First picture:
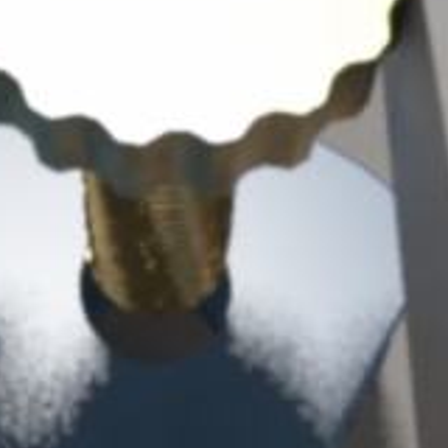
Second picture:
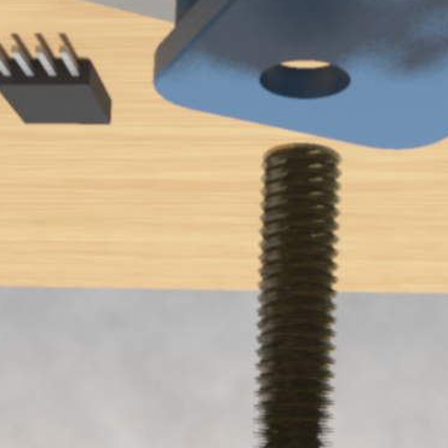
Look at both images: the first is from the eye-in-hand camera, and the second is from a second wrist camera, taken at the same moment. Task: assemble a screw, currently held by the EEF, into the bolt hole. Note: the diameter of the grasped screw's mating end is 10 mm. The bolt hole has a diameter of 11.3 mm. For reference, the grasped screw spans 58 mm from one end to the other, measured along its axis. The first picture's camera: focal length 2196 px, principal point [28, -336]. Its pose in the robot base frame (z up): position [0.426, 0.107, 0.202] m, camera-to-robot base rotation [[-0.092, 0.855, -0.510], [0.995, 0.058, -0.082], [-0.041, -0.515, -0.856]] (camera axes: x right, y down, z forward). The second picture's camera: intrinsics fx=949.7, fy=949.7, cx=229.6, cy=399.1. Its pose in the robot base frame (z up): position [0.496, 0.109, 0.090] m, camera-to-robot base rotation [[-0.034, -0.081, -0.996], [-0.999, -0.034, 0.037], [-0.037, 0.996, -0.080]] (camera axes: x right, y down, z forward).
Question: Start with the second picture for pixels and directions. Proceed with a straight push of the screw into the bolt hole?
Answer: Yes. It's lined up and straight, so guide it straight in.
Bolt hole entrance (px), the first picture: [154, 286]
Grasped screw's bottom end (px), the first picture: [157, 247]
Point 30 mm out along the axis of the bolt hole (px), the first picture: [159, 152]
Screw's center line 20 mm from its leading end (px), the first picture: [160, 154]
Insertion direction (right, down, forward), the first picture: [0.04, 0.52, 0.86]
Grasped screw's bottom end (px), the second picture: [301, 155]
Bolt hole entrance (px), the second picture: [304, 81]
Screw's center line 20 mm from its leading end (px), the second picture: [296, 318]
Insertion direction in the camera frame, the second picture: [0.04, -1.00, 0.08]
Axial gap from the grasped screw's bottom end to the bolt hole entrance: 9 mm
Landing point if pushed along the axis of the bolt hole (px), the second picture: [304, 81]
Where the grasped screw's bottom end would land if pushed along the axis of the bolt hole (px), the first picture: [155, 284]
